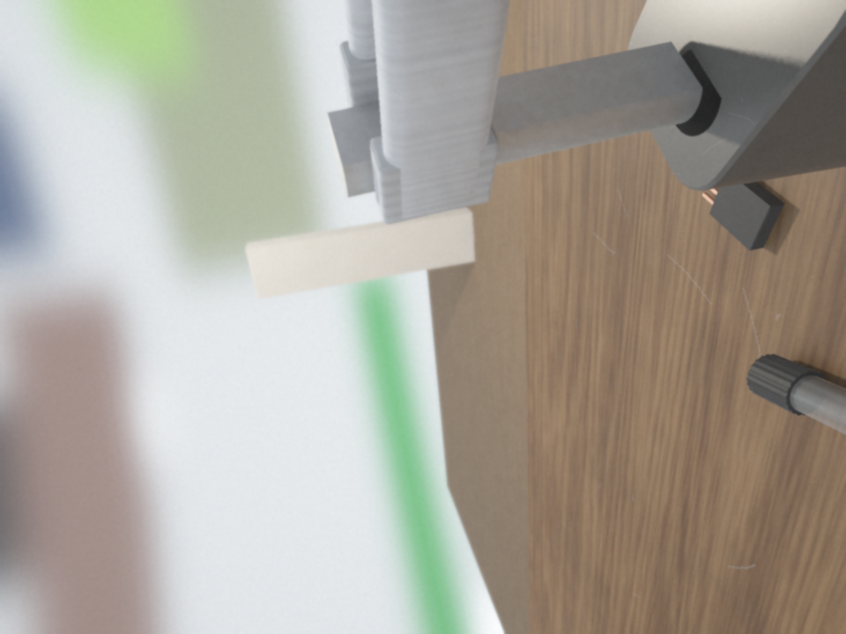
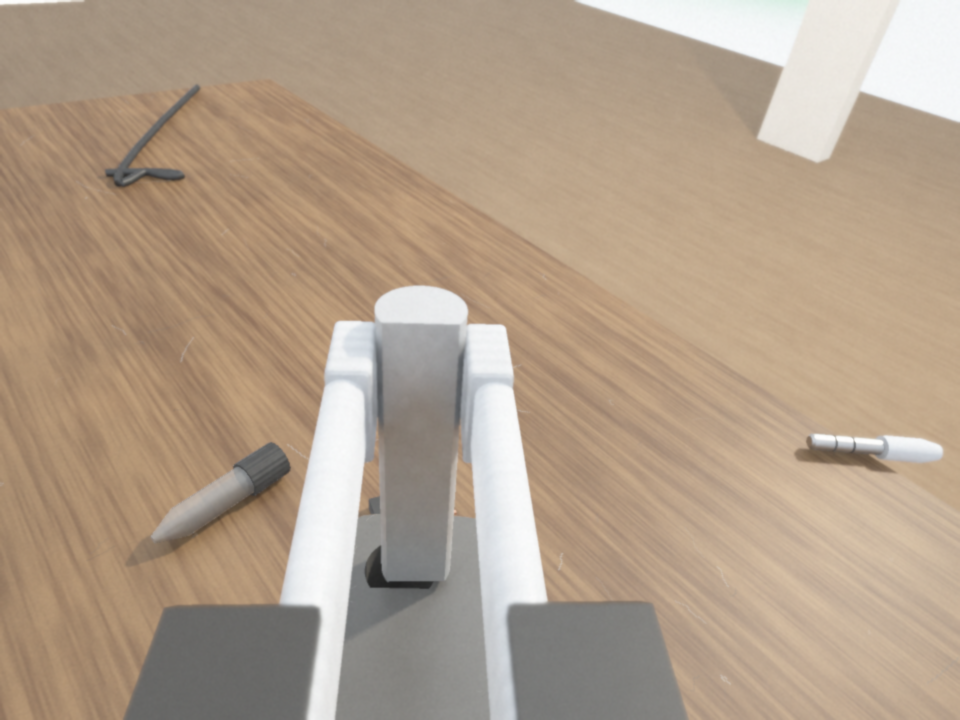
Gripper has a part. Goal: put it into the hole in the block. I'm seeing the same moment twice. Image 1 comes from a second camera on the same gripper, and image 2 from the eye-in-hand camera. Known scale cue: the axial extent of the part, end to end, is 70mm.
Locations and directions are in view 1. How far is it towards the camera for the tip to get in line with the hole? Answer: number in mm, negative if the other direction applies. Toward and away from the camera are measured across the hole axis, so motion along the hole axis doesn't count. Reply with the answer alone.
3
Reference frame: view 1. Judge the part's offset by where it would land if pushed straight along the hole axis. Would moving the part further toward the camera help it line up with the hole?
Yes
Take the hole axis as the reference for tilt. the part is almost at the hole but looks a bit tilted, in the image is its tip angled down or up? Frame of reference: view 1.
its tip is angled up.
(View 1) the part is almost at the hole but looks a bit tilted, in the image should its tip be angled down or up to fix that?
its tip should be angled down.
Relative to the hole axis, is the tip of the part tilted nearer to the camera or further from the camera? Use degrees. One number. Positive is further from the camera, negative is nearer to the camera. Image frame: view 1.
-1
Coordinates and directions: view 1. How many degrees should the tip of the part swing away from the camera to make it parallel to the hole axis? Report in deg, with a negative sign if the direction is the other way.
1
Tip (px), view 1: (677, 82)
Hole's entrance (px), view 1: (693, 93)
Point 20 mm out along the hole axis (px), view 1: (600, 106)
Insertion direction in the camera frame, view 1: [0.97, -0.18, 0.15]
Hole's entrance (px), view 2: (400, 569)
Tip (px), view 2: (416, 564)
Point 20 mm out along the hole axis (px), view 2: (404, 516)
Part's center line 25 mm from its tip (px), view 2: (417, 489)
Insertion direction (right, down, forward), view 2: [-0.10, 0.78, 0.62]
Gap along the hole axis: 2 mm
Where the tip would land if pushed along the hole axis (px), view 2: (415, 569)
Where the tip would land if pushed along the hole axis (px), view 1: (685, 81)
